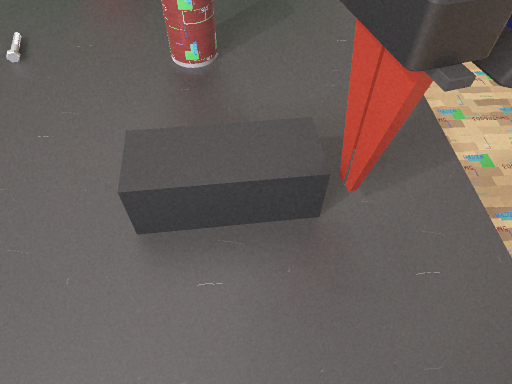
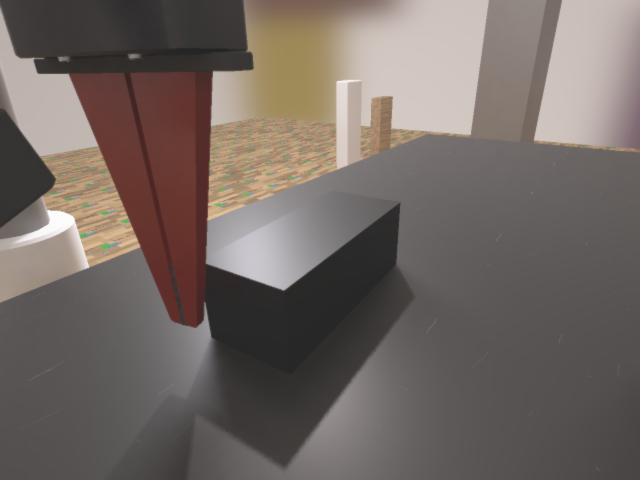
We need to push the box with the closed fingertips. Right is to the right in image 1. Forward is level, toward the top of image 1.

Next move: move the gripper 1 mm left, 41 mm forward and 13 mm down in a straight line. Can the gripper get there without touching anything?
Yes
